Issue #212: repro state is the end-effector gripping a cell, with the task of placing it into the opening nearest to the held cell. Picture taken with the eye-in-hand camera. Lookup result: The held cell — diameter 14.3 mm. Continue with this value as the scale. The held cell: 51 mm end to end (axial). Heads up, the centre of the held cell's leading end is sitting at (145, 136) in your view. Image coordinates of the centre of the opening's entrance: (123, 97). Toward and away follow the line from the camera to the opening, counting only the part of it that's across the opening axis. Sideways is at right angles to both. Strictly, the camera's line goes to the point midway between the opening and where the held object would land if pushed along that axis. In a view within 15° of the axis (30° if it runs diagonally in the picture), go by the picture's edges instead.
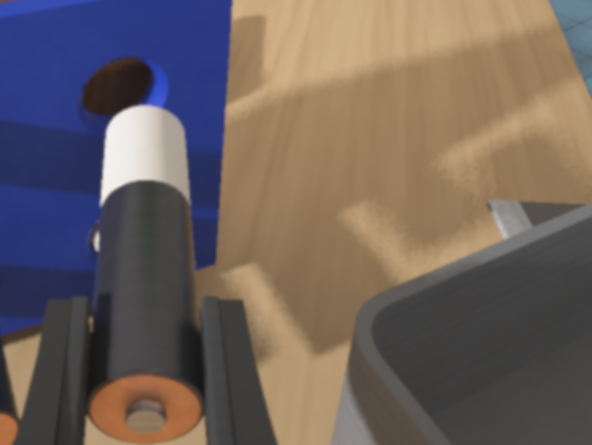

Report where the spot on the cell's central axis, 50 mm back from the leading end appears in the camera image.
(145, 411)
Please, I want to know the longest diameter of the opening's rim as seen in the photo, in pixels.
81 px
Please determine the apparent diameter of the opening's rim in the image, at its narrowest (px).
62 px
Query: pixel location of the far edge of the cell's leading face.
(160, 164)
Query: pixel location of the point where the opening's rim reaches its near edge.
(106, 70)
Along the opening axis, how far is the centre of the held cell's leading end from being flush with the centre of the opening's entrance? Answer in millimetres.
14 mm
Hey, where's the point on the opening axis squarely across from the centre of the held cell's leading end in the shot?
(148, 138)
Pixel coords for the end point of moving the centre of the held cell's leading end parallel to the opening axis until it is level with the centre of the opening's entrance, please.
(120, 95)
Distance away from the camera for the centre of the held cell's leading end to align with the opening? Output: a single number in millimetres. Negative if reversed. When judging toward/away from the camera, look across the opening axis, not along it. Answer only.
1
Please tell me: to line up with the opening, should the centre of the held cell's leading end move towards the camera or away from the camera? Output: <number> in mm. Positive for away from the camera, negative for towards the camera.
1
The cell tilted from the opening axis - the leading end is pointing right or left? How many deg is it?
Right, 20 degrees
